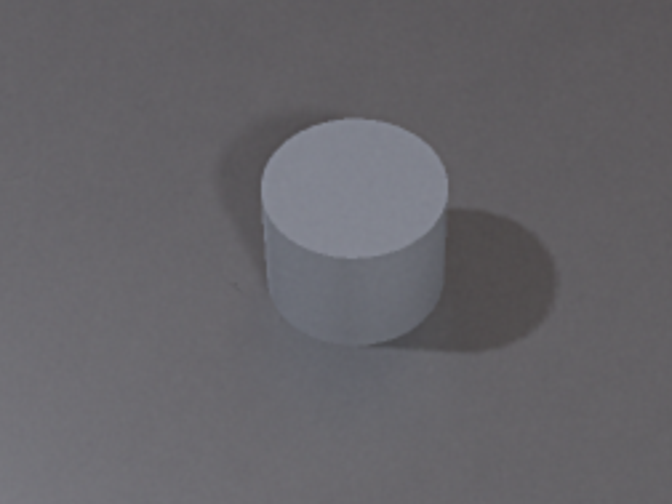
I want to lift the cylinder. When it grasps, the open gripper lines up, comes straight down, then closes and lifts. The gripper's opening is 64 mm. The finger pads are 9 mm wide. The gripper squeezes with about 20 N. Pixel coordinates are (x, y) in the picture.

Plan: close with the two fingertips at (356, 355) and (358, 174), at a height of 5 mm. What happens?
It's held firmly, and lifts cleanly.
